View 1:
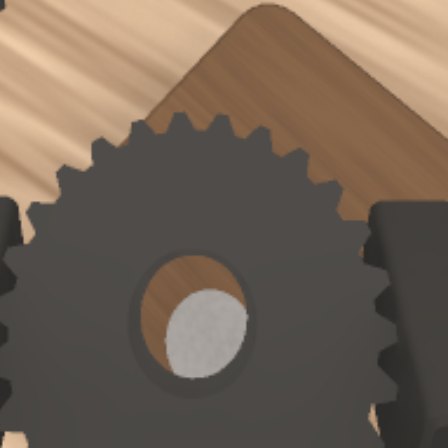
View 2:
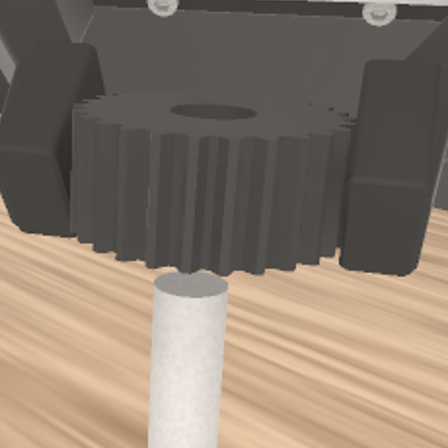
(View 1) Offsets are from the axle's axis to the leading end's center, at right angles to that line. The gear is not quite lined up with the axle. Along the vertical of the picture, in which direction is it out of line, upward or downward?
Upward
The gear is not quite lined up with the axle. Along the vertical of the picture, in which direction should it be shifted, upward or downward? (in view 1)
Downward
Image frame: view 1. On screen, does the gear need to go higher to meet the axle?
No
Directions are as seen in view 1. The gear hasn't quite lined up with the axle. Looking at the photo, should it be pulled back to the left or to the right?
It should be pulled back to the right.
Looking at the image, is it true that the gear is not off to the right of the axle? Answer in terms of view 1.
Yes
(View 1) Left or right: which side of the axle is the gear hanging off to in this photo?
left
